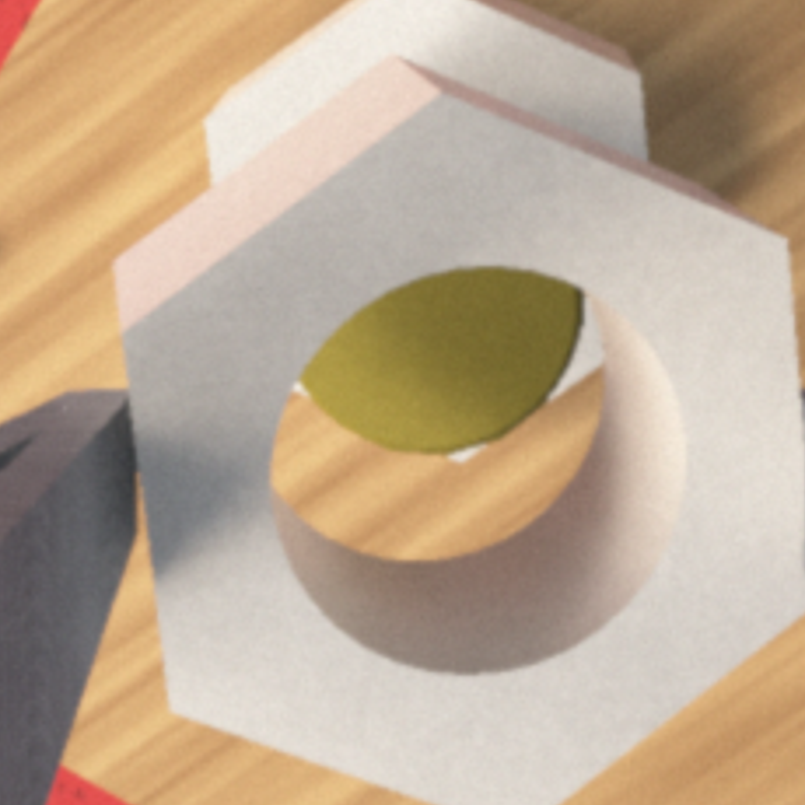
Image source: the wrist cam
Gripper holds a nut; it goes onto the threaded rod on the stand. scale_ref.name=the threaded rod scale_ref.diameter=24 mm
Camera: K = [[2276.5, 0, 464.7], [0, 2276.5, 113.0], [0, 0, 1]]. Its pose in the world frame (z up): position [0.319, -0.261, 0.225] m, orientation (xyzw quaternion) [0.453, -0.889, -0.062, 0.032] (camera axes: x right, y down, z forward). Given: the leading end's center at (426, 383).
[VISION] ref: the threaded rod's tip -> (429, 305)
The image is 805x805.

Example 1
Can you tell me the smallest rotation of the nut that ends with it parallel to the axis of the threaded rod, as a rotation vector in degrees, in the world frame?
[-8, 6, 0]
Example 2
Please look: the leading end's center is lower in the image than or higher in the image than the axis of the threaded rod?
lower
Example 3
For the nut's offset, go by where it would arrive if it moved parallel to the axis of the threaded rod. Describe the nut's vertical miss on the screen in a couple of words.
Too far down
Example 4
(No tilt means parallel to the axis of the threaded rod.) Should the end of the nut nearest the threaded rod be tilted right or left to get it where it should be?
right
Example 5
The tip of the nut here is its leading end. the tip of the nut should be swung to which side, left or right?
right
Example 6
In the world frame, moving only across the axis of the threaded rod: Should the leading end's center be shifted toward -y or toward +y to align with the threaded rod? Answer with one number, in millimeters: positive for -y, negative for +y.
0.6
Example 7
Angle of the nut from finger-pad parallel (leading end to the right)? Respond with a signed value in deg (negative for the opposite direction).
-10
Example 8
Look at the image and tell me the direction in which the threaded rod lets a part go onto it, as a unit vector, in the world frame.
[0.00, 0.00, -1.00]
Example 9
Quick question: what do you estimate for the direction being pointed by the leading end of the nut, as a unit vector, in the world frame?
[0.10, 0.14, -0.99]
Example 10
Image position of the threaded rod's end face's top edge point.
(429, 160)
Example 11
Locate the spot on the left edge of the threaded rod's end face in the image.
(282, 305)
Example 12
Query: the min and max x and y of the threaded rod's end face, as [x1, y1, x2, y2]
[282, 160, 575, 447]
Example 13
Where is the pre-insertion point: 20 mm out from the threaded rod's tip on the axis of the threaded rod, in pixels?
(424, 373)
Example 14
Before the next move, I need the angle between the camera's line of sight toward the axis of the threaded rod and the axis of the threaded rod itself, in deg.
13 degrees
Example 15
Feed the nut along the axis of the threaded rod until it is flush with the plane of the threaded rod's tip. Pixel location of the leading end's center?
(430, 320)
